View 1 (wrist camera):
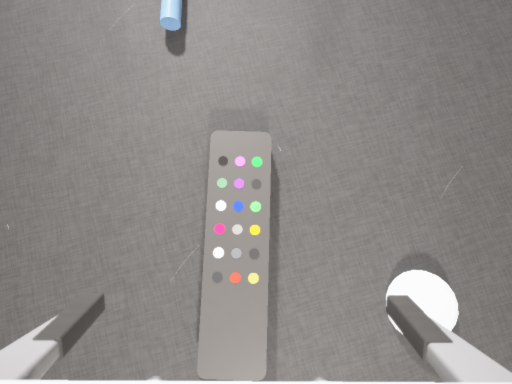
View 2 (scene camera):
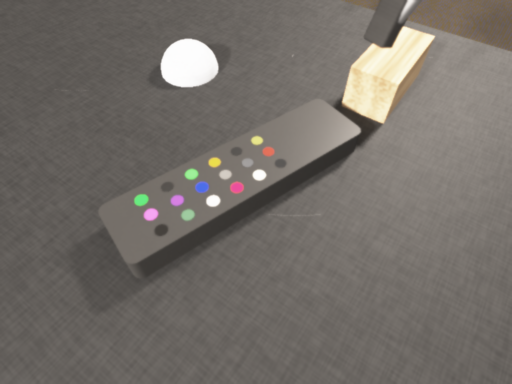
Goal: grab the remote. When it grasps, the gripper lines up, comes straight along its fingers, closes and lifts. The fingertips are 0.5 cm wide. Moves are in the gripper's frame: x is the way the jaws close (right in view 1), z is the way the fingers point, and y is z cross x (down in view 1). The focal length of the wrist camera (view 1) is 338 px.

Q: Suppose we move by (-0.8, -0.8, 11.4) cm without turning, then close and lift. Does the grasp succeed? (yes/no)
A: yes

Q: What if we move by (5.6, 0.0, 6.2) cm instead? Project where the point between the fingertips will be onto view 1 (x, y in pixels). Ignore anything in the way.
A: (346, 251)

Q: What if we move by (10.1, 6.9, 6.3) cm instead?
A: (413, 359)

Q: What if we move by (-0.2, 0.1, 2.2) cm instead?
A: (243, 281)

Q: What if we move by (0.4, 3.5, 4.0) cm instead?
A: (255, 328)
